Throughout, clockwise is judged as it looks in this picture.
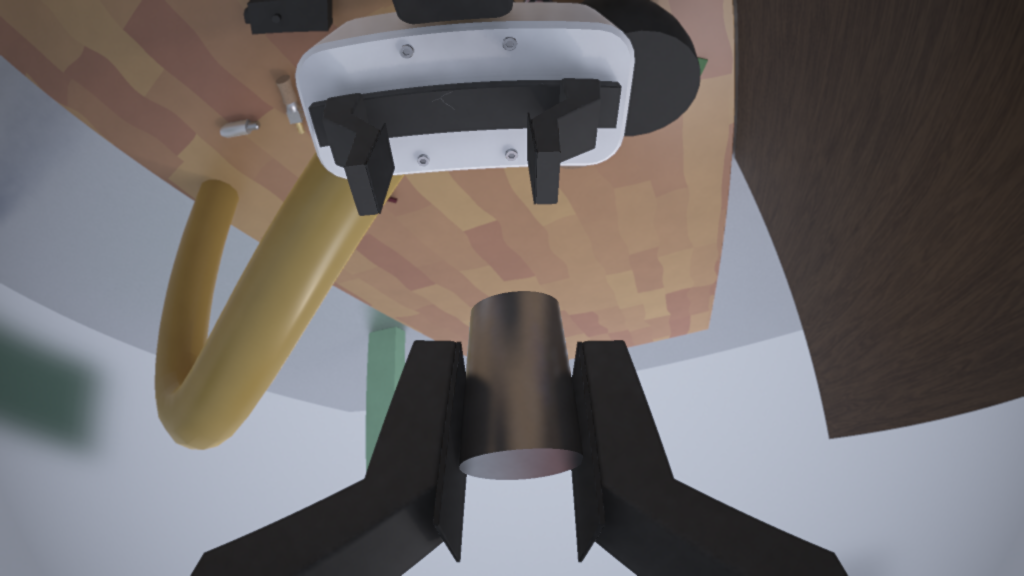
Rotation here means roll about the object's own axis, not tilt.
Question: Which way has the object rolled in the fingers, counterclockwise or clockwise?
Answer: Counterclockwise
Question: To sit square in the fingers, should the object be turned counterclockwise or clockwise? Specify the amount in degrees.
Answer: 7 degrees clockwise
